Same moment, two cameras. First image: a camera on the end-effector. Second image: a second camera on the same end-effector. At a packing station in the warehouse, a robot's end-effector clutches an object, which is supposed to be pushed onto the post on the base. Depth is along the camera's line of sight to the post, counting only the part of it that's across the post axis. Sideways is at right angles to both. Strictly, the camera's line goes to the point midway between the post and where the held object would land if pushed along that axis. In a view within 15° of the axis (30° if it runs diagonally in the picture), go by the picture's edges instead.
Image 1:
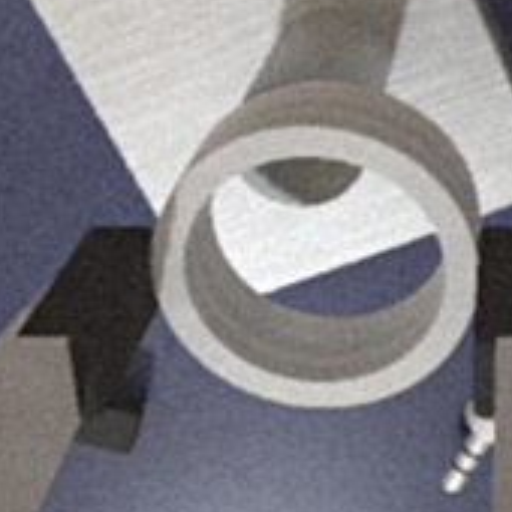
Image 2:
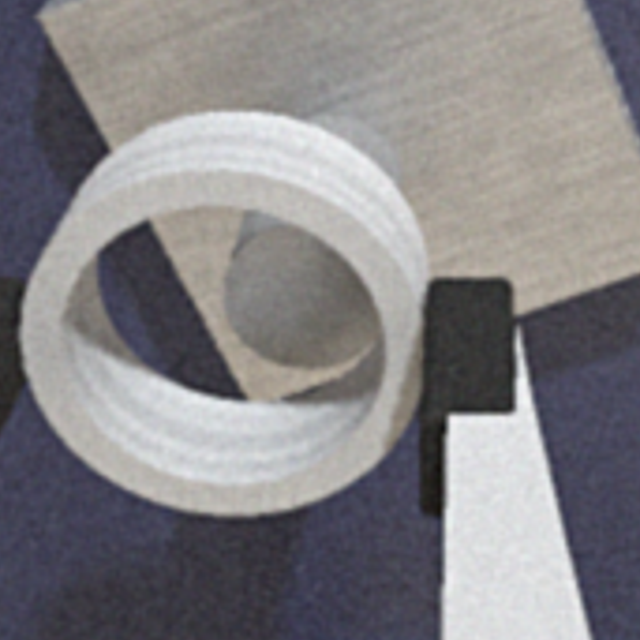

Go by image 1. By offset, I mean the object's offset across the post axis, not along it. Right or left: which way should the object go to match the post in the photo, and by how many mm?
Left, 6.2 mm

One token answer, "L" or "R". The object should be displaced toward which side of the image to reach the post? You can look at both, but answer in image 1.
L

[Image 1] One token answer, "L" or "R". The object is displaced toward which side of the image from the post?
R

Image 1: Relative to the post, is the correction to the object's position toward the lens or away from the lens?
Toward the lens
